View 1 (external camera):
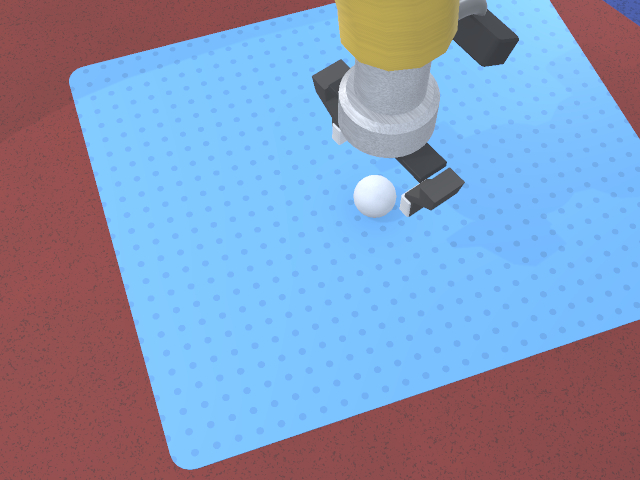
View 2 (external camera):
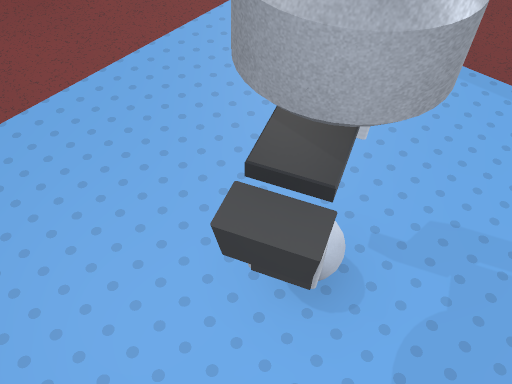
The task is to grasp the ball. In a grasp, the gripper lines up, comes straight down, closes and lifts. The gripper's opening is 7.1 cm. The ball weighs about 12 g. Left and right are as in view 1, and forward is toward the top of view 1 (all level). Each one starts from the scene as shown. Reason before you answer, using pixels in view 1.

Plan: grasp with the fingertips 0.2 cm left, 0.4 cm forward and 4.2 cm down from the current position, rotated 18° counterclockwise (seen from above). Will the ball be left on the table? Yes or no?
Open fingertips: (338, 174) and (413, 217)
Their height above the table: 1.9 cm
Way in: clear.
The fingers overlap it by 1.5 cm from their tips.
Width at the pads: 3.3 cm
Once gripped, the pads press on it about 10° from head-on.
Weight: about 12 g
Center of mass: (374, 196), 0.0 cm horizontally from the middle of where it's gripped
The pads can hold that.
Answer: No

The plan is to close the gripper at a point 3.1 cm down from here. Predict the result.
Open fingertips: (350, 161) and (407, 222)
Their height above the table: 3.0 cm
Way in: clear.
The fingers overlap it by 0.4 cm from their tips.
They meet a corner or a slope.
That's too steep for friction to hold.
Answer: It slips out of the fingers as they lift.

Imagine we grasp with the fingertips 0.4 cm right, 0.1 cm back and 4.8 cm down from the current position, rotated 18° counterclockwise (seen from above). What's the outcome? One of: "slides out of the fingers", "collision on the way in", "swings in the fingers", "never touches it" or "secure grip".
Open fingertips: (344, 182) and (419, 224)
Their height above the table: 1.4 cm
Way in: clear.
The fingers overlap it by 2.0 cm from their tips.
Width at the pads: 3.3 cm
Once gripped, the pads press on it head-on.
Weight: about 12 g
Center of mass: (374, 196), 0.1 cm horizontally from the middle of where it's gripped
The pads can hold that.
Answer: secure grip
